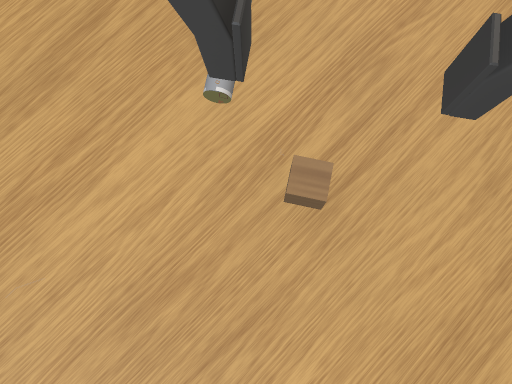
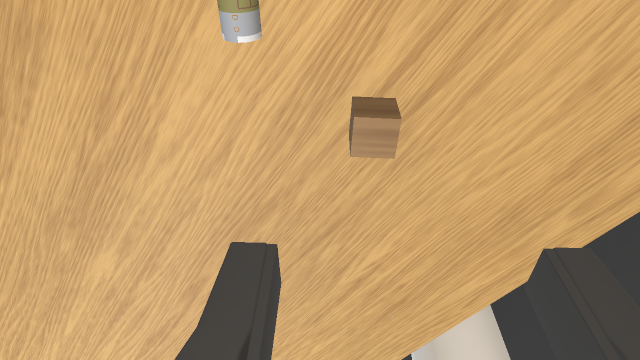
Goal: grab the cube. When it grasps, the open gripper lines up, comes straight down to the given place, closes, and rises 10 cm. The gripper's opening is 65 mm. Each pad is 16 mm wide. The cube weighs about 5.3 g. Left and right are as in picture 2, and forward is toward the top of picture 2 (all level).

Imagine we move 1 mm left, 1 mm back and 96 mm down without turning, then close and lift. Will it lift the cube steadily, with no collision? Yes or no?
Yes
